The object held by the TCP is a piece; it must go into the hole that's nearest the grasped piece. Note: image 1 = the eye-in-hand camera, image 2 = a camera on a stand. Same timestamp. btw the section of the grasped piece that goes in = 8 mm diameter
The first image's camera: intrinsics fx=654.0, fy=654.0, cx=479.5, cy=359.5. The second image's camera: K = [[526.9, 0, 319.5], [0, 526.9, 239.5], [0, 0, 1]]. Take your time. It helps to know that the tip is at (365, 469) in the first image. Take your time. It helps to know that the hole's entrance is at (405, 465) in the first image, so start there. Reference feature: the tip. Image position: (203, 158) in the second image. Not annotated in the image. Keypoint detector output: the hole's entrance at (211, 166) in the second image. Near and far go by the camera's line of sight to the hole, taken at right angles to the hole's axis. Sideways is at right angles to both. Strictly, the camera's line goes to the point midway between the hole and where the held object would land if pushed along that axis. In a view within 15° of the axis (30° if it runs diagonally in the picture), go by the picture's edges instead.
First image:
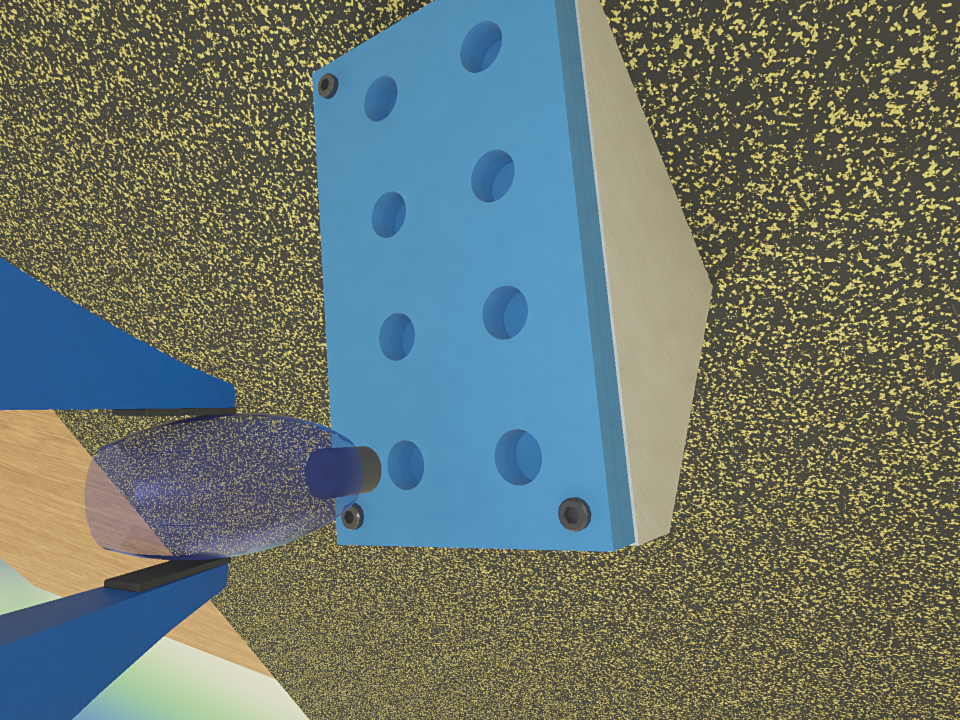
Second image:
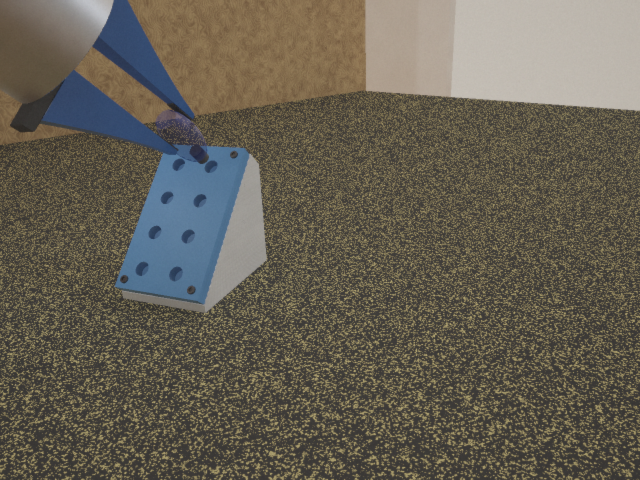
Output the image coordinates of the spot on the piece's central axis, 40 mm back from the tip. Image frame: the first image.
(128, 494)

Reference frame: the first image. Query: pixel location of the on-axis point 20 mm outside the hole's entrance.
(320, 474)

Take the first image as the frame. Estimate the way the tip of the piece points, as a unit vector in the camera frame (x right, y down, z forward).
[0.58, 0.06, 0.81]

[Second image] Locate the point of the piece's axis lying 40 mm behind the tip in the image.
(167, 121)

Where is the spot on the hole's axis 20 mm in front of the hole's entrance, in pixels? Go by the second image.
(195, 150)

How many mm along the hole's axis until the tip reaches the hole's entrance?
10.1 mm

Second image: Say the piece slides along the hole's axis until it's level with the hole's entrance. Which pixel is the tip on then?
(211, 166)

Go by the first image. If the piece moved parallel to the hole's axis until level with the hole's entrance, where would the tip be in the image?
(405, 465)

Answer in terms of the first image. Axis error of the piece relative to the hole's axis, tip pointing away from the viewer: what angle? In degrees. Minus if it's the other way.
0
